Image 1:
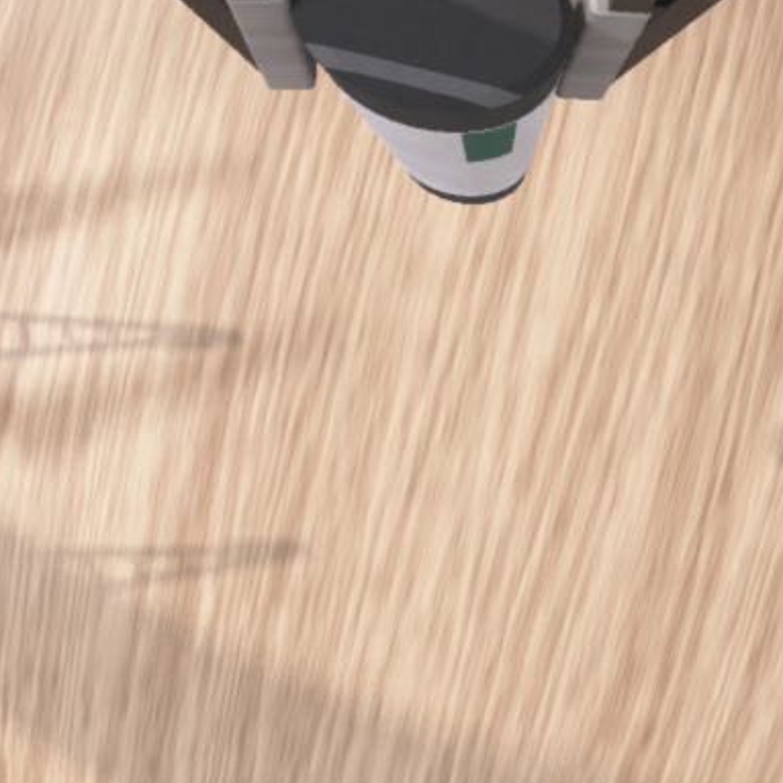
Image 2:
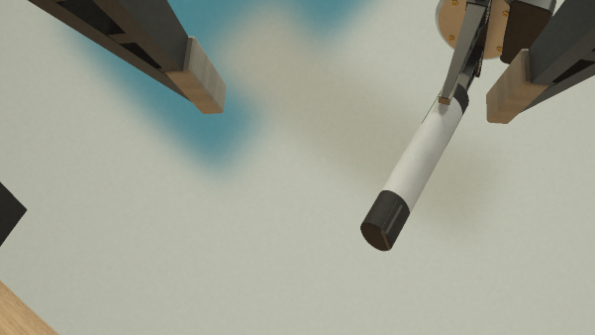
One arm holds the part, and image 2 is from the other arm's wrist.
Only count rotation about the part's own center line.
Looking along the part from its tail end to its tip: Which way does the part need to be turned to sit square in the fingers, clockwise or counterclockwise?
Counterclockwise
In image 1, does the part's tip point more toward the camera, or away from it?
Away
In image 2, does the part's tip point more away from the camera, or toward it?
Toward
